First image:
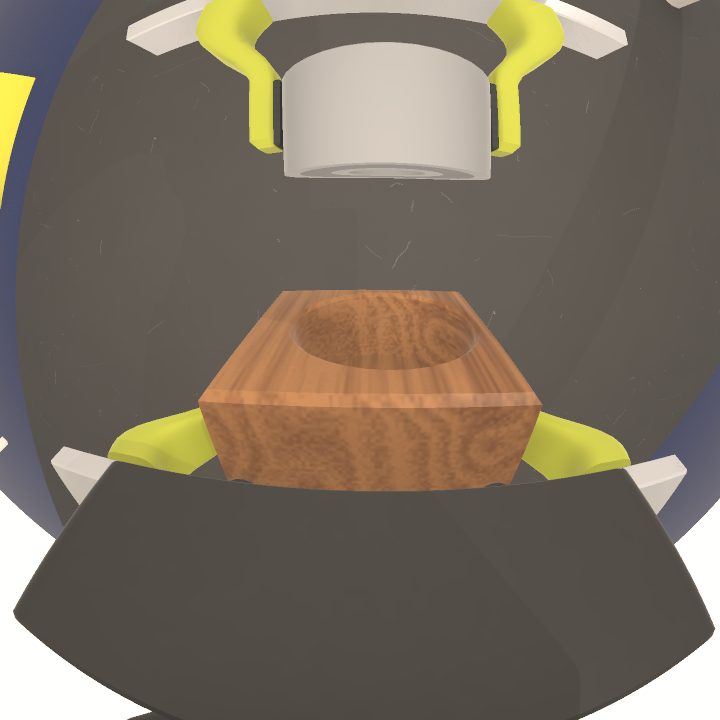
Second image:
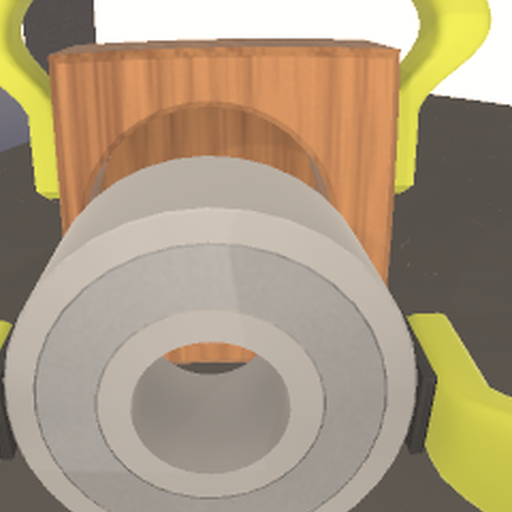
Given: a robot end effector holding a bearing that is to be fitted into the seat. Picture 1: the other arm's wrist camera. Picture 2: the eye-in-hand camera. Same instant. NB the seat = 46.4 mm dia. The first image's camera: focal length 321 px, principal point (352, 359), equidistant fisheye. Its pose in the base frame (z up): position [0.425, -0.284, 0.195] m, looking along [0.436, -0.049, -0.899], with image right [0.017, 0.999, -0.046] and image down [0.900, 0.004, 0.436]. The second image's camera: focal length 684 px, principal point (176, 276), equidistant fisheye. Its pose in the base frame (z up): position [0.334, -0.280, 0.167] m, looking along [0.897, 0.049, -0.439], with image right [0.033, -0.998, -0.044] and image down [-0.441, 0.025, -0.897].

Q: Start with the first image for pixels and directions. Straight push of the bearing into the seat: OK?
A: Yes. It's lined up and straight, so guide it straight in.

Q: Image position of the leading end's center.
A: (387, 172)

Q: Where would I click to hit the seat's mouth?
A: (384, 320)

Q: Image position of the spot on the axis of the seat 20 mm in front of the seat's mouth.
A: (386, 242)

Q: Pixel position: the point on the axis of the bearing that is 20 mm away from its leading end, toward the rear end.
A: (385, 91)

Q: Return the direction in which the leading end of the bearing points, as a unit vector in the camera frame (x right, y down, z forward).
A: [0.02, 0.87, 0.49]

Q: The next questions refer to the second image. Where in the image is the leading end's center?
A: (209, 320)

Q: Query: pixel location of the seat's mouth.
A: (209, 231)

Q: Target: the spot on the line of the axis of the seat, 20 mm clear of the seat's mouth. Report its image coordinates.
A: (210, 273)

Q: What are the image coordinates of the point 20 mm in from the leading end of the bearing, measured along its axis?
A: (210, 401)

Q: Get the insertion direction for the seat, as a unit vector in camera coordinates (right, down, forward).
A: [0.04, -0.39, 0.92]

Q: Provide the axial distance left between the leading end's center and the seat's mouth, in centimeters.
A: 3.6 cm

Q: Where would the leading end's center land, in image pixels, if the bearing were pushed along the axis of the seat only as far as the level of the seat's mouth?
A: (208, 232)

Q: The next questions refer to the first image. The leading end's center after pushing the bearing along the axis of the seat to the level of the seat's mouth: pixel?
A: (385, 320)

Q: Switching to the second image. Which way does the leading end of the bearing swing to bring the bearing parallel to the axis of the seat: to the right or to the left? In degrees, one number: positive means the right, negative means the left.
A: 0
